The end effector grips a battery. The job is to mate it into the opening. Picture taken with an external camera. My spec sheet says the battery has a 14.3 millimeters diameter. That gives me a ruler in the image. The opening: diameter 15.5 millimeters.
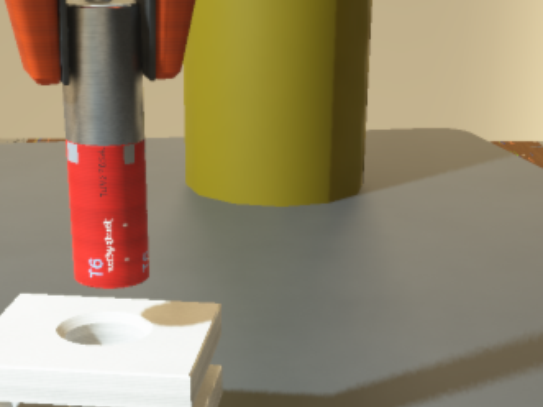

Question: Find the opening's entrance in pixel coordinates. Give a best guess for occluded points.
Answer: (104, 328)
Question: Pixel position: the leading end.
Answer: (112, 277)
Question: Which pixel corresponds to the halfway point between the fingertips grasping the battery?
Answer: (103, 76)
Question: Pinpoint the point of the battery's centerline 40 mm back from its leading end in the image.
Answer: (101, 61)
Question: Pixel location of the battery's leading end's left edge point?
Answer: (74, 278)
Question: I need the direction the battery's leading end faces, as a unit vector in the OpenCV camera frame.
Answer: [-0.02, 0.90, 0.44]
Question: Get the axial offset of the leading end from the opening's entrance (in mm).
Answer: 10.2 mm
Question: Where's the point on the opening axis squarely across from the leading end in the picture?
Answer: (101, 278)
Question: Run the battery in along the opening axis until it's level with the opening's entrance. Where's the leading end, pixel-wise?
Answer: (114, 327)
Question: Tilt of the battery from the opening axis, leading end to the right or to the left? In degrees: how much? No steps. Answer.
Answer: 0.0°
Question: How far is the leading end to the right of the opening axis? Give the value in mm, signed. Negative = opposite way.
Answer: +2.0
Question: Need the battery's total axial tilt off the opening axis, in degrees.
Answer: 0.0°
